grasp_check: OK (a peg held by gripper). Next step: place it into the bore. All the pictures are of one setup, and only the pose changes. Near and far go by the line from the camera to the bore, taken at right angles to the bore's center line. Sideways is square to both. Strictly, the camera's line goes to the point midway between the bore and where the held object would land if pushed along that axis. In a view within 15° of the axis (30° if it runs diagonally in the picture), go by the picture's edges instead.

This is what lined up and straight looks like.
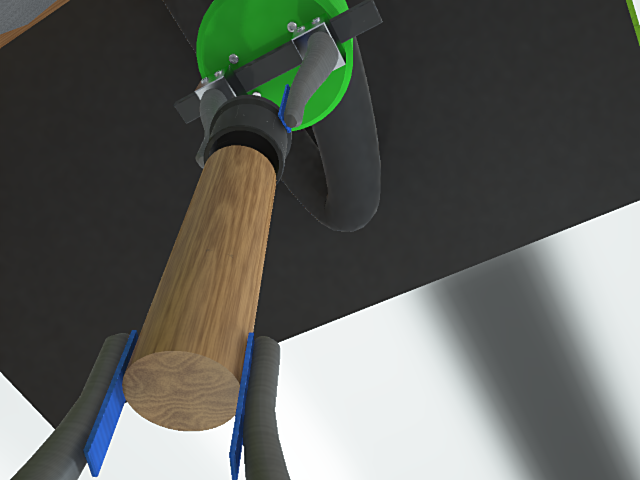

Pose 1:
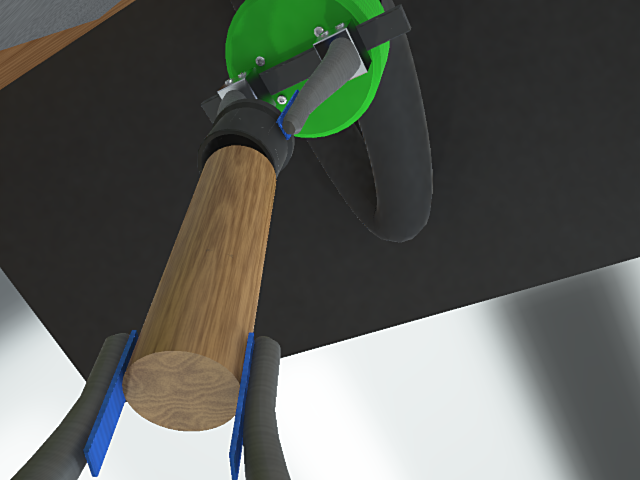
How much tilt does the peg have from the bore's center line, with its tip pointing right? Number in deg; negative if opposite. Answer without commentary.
-7.4
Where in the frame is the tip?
[239, 178]
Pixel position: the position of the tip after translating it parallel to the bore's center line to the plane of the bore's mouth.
[245, 169]
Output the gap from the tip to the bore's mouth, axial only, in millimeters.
7.4 mm

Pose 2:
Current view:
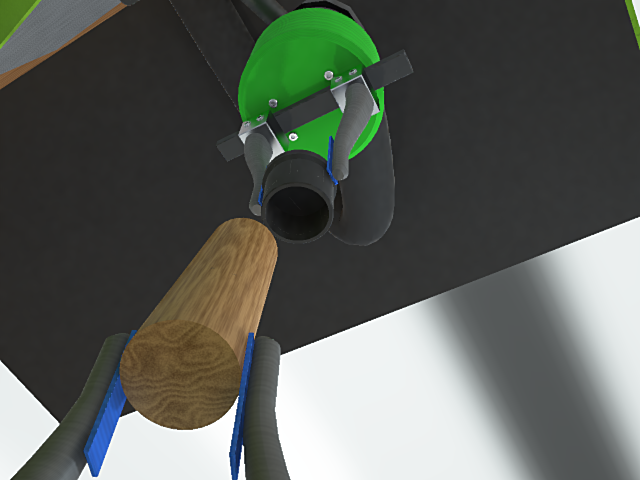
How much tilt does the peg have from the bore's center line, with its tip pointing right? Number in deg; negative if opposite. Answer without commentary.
3.1
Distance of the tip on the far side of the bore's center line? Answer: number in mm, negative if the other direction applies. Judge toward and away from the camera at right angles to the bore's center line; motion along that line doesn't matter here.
3.4
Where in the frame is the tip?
[243, 251]
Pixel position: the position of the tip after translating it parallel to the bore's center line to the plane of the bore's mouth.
[250, 214]
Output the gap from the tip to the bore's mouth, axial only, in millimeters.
25.0 mm
